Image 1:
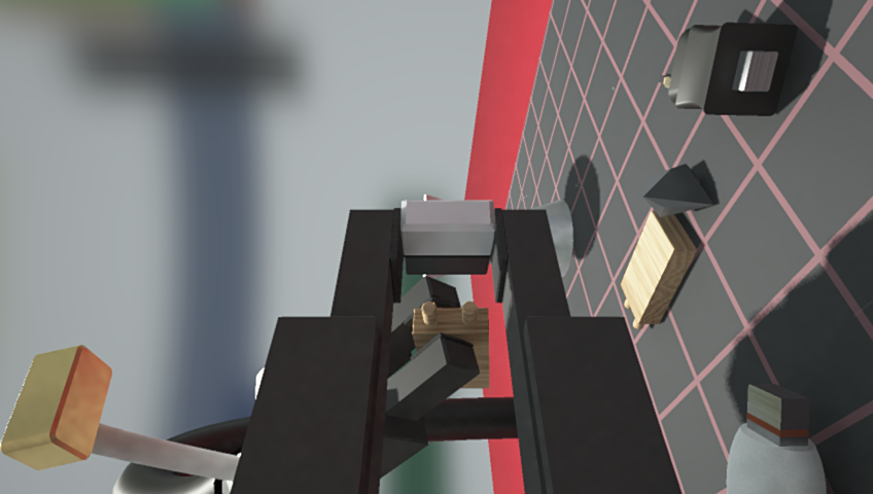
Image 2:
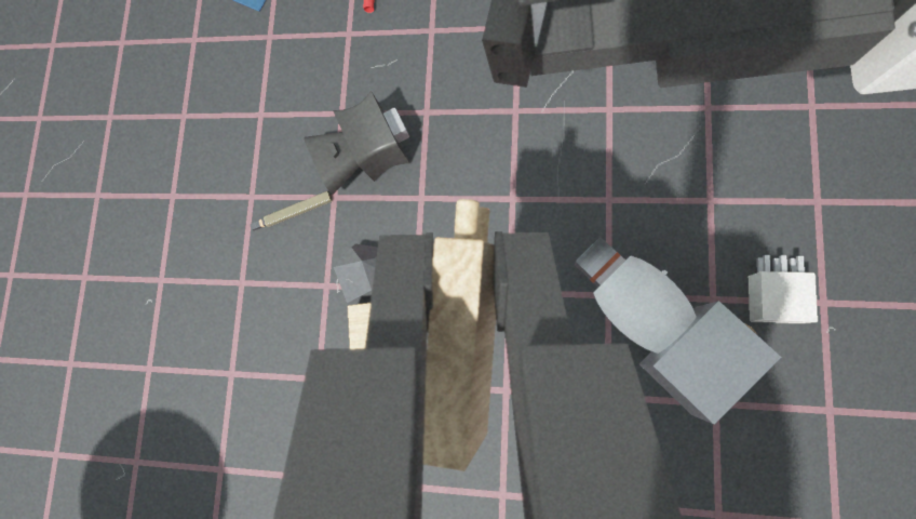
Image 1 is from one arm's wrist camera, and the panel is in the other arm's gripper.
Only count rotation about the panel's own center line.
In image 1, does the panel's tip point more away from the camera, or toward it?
Toward

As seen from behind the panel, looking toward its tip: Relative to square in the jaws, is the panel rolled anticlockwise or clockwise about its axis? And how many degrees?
14° anticlockwise

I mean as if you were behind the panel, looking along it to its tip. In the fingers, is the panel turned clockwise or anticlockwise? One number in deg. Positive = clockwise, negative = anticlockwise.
-14

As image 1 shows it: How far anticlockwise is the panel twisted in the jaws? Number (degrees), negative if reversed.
-14
